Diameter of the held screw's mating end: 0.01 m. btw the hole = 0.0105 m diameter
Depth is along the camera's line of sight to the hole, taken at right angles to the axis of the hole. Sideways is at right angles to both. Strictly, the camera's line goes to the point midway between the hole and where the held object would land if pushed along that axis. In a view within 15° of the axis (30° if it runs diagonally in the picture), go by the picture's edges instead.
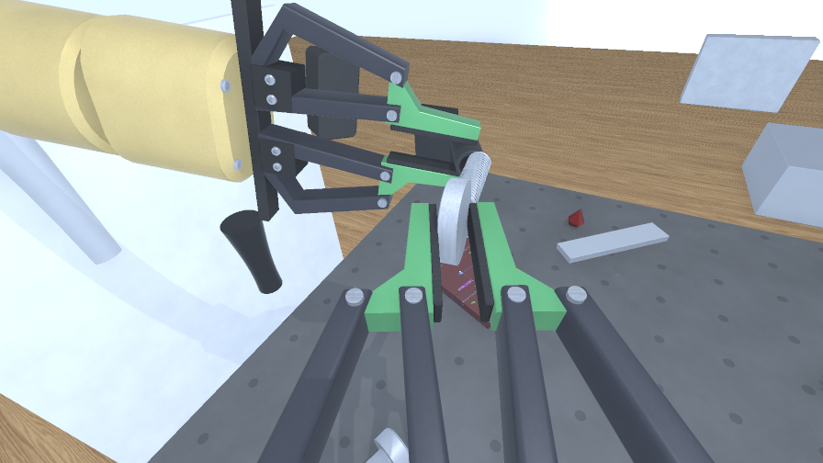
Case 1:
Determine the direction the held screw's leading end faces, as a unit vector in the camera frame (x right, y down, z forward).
[0.33, -0.61, 0.72]
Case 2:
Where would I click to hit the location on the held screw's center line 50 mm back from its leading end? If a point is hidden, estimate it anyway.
(449,236)
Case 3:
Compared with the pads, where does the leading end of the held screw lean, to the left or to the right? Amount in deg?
Right, 19 degrees
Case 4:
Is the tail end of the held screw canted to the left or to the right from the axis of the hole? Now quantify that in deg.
Left, 19 degrees
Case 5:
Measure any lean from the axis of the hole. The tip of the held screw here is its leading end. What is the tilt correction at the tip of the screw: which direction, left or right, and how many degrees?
Left, 19°
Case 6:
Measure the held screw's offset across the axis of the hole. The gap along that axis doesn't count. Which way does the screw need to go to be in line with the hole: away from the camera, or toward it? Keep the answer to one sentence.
It needs to go away from the camera.
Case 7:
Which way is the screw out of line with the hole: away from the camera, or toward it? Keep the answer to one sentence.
It is out of line toward the camera.
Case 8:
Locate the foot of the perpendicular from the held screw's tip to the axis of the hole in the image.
(472,169)
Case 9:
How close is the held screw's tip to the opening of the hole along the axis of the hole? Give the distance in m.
0.0035 m
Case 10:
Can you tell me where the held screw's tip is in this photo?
(479,161)
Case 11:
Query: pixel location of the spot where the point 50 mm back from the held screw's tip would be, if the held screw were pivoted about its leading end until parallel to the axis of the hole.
(502,227)
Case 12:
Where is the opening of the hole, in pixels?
(471,166)
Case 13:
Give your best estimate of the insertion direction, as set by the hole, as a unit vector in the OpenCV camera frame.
[0.02, -0.56, 0.83]
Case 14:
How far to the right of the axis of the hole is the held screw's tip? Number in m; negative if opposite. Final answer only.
0.0037
